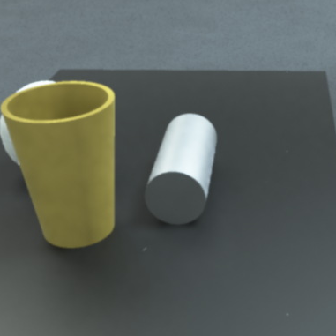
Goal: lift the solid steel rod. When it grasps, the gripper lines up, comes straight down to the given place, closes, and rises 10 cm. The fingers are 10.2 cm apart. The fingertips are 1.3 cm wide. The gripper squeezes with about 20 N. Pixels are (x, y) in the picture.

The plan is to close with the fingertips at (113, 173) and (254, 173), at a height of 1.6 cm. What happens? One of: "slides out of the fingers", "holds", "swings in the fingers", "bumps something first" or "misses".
holds
